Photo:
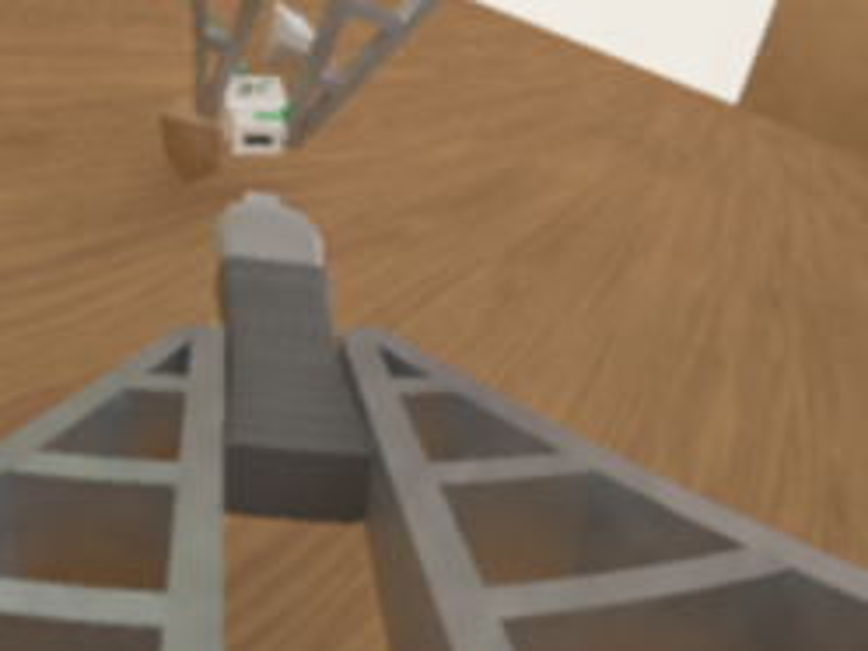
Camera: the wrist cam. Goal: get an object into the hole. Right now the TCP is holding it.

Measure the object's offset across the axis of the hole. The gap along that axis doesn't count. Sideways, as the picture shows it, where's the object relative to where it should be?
Too far left

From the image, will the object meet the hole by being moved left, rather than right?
No

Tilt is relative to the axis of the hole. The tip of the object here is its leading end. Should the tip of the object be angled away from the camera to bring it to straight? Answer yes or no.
no
